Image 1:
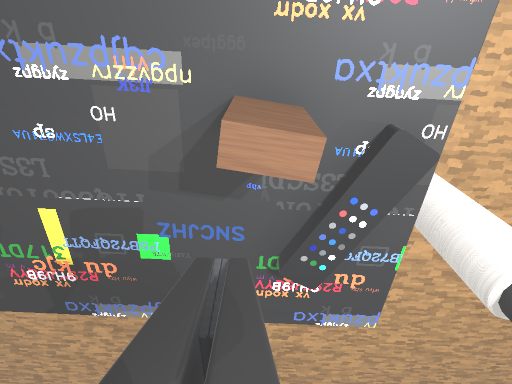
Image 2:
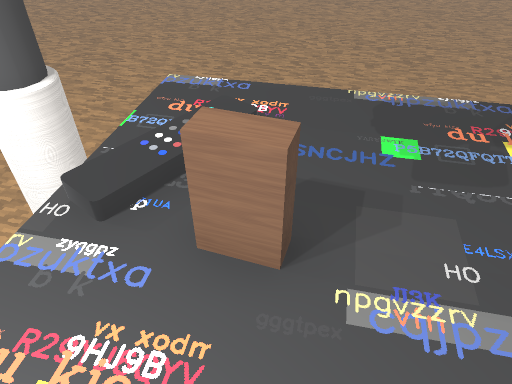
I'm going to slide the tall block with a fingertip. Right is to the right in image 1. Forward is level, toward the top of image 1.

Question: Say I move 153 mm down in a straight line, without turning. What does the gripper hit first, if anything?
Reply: The tall block
